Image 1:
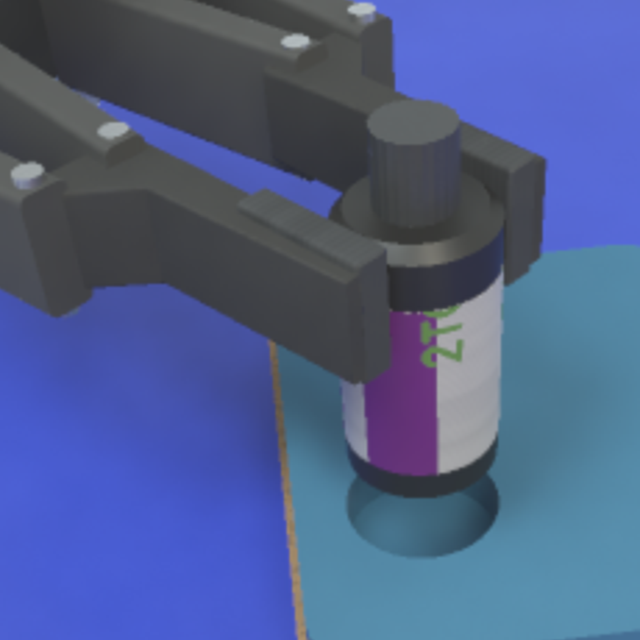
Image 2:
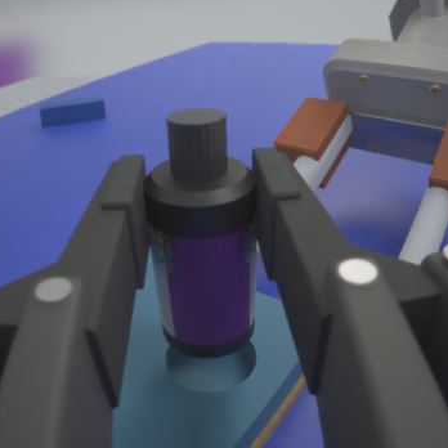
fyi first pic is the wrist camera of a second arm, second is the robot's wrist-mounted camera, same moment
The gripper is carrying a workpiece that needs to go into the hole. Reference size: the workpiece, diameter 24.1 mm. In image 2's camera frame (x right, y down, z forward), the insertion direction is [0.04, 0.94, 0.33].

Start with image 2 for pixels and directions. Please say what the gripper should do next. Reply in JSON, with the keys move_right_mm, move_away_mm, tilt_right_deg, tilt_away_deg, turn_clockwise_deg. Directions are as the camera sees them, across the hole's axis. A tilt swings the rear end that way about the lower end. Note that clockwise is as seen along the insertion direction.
{"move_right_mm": 0.0, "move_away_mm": -0.2, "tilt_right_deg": 0, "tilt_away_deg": 0, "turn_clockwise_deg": 0}
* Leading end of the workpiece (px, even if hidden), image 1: (421, 454)
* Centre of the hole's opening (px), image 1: (422, 501)
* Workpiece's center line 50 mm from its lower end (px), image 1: (414, 180)
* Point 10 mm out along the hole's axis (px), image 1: (421, 457)
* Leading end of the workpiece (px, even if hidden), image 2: (208, 330)
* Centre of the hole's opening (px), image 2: (210, 356)
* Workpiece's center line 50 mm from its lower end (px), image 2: (198, 155)
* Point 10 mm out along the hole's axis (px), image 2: (209, 333)
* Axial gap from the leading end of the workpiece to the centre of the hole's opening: 10.9 mm
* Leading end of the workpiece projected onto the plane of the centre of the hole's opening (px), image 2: (210, 356)
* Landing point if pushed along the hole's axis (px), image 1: (423, 501)
